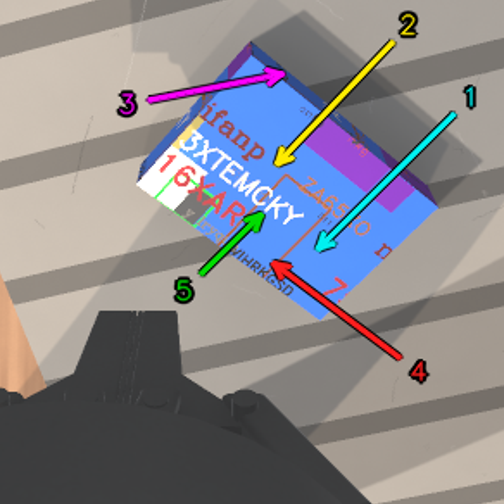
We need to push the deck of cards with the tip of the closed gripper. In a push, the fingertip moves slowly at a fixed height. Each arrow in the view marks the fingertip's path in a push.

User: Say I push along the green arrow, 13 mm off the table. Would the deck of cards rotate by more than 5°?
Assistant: No.
